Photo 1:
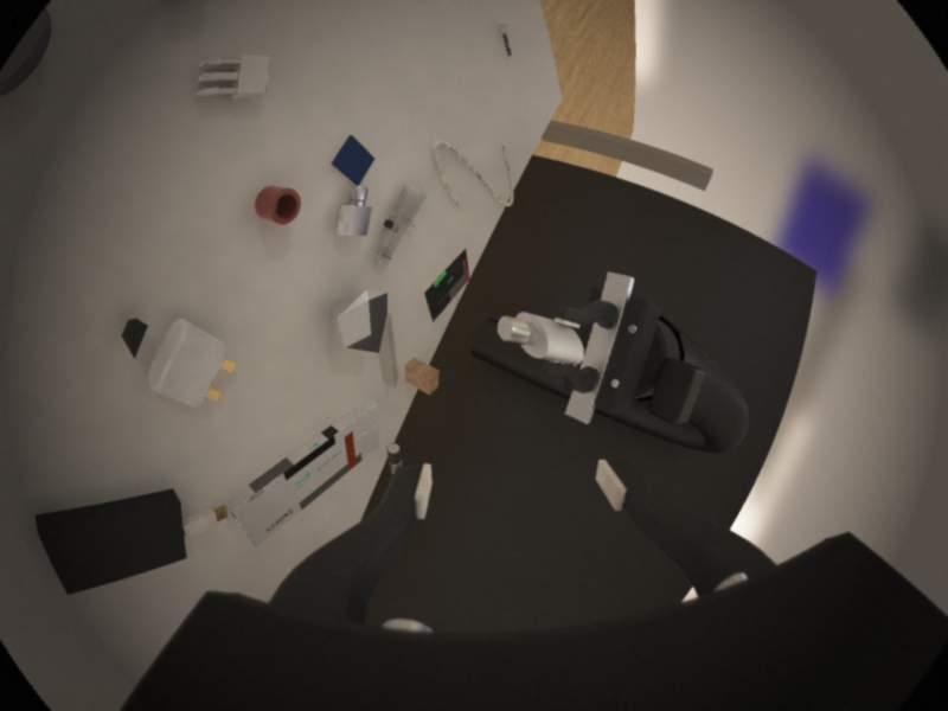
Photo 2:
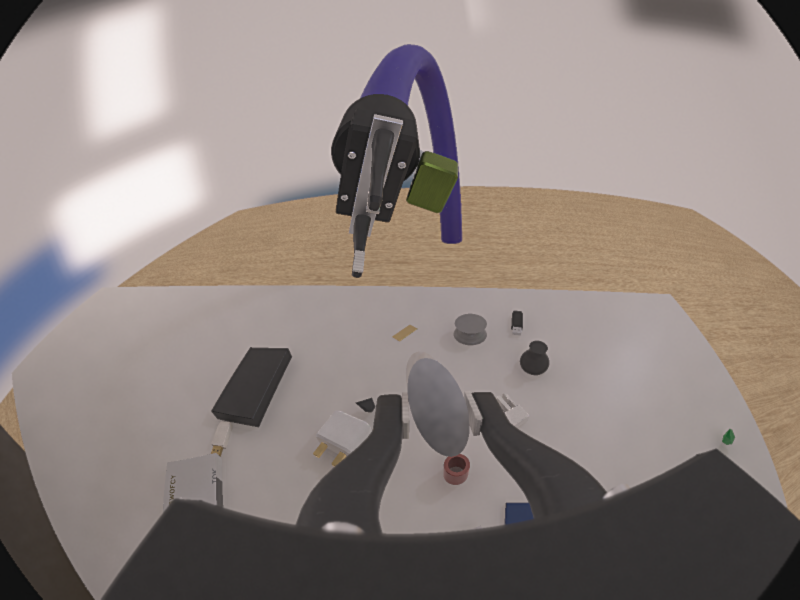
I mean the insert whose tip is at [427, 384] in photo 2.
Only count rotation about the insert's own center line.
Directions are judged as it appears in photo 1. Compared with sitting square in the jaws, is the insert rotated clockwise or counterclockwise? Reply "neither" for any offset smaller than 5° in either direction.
clockwise
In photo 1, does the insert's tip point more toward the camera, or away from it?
toward
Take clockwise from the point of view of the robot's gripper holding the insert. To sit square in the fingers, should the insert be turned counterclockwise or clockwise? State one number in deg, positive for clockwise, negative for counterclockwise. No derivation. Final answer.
20
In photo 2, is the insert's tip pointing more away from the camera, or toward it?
away
